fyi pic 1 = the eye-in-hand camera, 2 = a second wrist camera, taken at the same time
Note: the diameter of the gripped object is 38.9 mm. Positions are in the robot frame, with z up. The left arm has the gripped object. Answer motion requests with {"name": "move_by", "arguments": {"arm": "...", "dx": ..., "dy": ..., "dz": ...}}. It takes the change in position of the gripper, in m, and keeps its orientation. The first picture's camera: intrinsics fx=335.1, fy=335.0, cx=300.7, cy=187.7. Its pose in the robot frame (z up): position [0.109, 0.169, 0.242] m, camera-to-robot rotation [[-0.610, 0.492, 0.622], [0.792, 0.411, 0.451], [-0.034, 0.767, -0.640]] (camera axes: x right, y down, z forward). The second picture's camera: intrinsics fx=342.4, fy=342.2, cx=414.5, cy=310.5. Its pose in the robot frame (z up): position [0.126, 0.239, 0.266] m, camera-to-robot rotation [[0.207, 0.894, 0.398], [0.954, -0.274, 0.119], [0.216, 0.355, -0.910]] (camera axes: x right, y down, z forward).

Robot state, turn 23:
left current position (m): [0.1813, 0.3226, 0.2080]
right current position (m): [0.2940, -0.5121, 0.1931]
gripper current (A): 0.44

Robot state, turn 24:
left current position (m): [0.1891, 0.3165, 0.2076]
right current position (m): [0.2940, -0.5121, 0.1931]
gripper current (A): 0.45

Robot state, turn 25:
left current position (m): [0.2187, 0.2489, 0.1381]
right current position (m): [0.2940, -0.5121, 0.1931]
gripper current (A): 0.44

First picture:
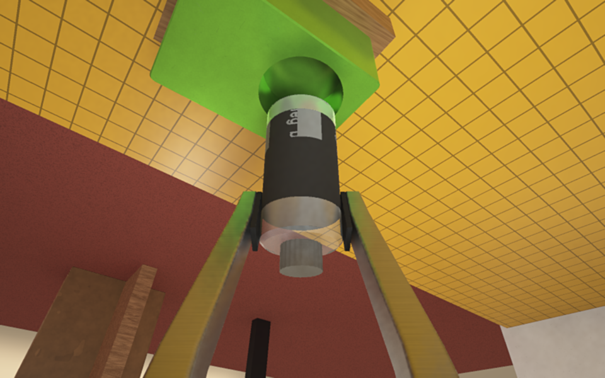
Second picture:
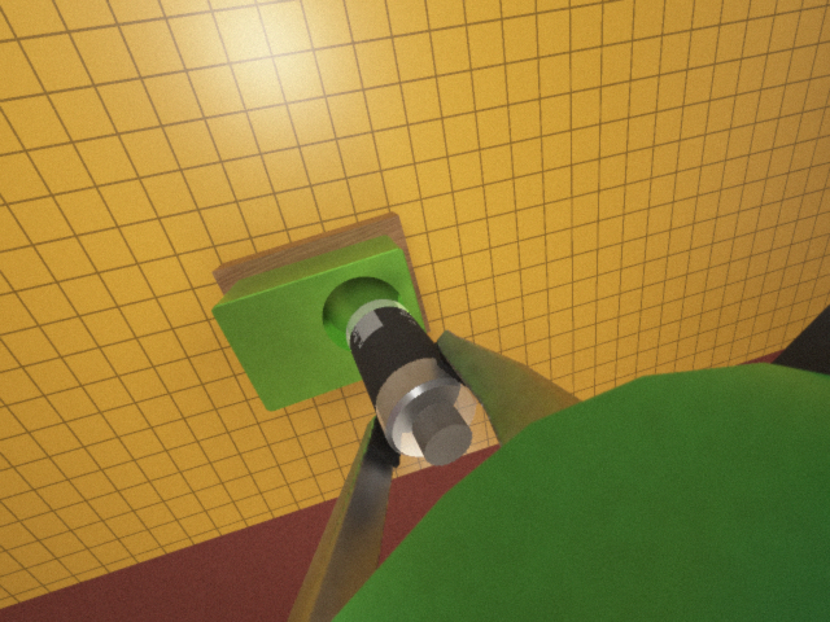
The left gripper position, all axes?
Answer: [0.2187, 0.2489, 0.1381]

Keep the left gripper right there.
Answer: {"name": "move_by", "arguments": {"arm": "left", "dx": 0.0000, "dy": 0.0000, "dz": 0.0000}}

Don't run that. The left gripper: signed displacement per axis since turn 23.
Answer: [0.0374, -0.0737, -0.0699]

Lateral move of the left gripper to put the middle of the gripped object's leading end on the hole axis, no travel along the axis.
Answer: {"name": "move_by", "arguments": {"arm": "left", "dx": -0.0068, "dy": -0.0058, "dz": 0.0000}}
